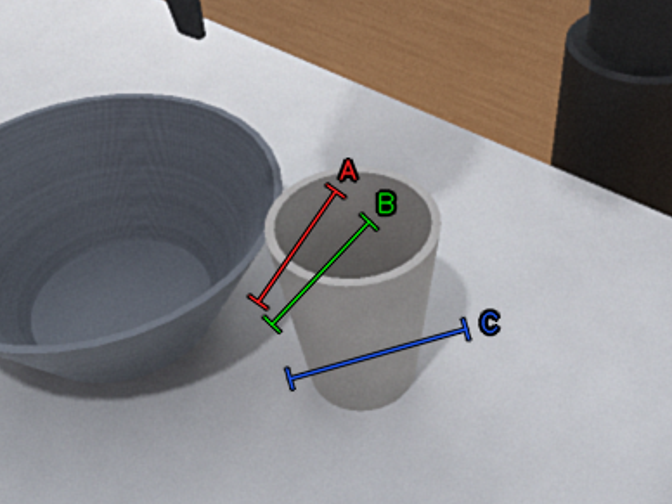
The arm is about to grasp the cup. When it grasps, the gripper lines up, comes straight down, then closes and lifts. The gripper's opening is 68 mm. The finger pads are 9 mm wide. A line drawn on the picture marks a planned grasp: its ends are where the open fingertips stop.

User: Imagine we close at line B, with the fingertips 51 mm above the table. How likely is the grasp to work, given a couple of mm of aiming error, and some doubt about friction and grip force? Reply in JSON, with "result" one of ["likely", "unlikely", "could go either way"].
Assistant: {"result": "likely"}
